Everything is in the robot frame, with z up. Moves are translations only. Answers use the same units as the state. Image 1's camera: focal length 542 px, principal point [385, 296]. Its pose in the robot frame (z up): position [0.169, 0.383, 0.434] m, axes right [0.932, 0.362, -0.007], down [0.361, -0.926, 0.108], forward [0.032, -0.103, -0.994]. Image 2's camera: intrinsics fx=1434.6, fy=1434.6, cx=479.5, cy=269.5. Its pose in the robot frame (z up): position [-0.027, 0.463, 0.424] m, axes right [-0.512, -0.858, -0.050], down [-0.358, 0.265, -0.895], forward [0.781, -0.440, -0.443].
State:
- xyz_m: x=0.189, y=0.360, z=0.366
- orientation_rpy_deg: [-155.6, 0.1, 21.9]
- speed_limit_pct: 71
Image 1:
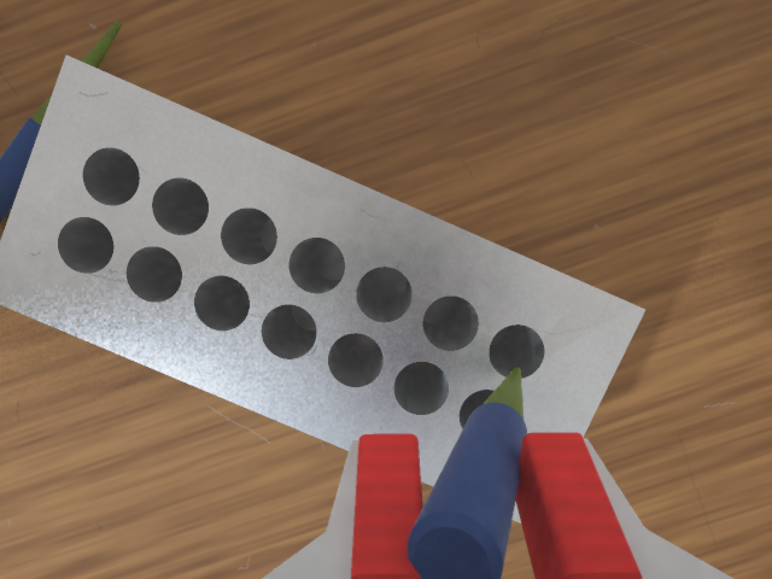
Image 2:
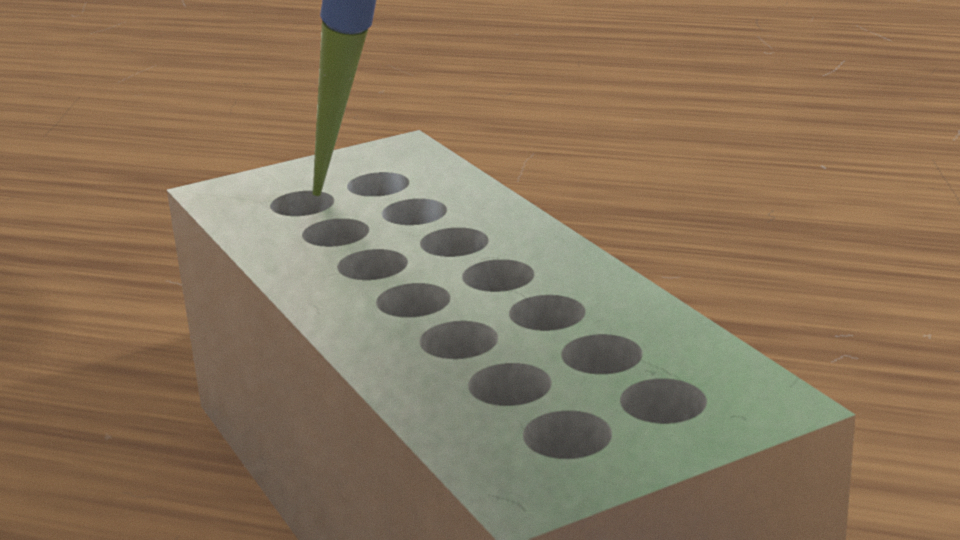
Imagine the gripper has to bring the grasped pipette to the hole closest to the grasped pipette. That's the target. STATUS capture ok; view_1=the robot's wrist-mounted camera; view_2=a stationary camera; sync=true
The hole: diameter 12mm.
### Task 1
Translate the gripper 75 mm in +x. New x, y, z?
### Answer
x=0.264, y=0.360, z=0.366
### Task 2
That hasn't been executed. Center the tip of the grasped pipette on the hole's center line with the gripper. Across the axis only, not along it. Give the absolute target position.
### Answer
x=0.187, y=0.364, z=0.366
